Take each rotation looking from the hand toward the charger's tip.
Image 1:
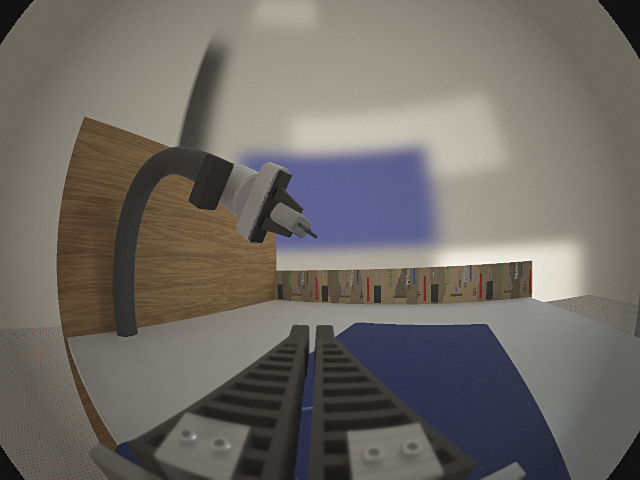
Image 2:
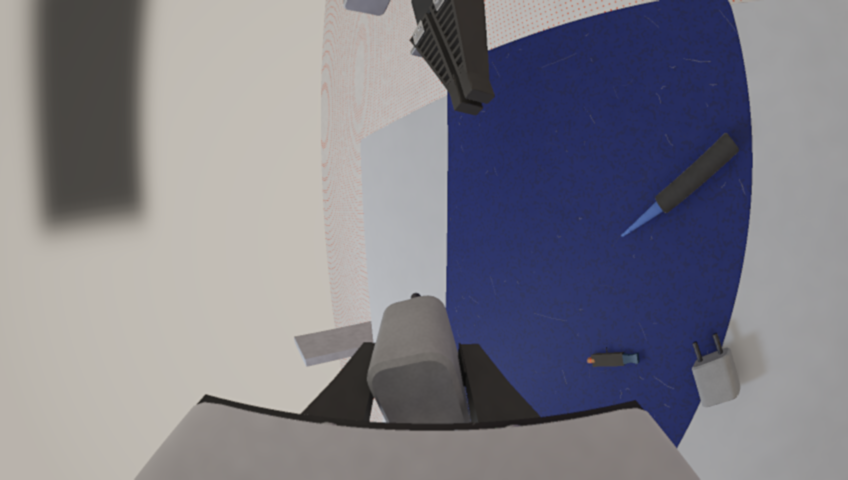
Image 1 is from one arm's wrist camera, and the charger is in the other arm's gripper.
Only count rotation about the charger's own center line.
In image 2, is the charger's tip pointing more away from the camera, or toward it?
away
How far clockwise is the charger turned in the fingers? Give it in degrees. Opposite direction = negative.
-16
